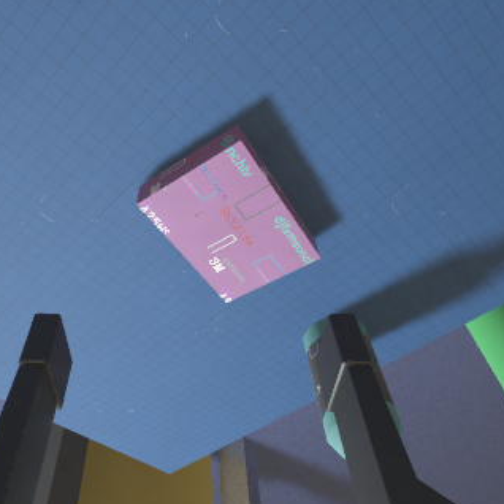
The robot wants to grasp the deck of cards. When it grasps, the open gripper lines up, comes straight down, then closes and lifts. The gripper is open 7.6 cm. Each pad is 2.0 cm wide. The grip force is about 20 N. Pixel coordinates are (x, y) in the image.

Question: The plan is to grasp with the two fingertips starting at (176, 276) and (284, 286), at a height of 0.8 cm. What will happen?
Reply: It slips out as the fingers close.
